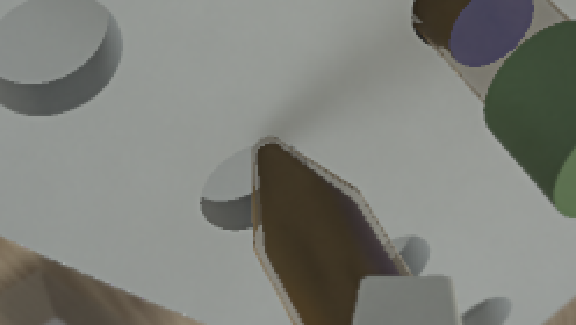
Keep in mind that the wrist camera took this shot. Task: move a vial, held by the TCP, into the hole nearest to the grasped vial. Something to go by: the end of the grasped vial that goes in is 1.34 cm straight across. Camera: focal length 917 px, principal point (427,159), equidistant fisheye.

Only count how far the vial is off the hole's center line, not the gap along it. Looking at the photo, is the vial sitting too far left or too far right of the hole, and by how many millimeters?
Too far right, 3.5 mm
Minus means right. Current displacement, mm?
-3.5 mm
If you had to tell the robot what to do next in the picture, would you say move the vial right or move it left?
I'd say move it left.
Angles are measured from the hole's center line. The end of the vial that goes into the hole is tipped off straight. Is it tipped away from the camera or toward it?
toward
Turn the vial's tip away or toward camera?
away
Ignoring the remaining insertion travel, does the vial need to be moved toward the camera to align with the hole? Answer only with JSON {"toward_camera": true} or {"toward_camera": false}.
{"toward_camera": false}
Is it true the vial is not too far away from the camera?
Yes
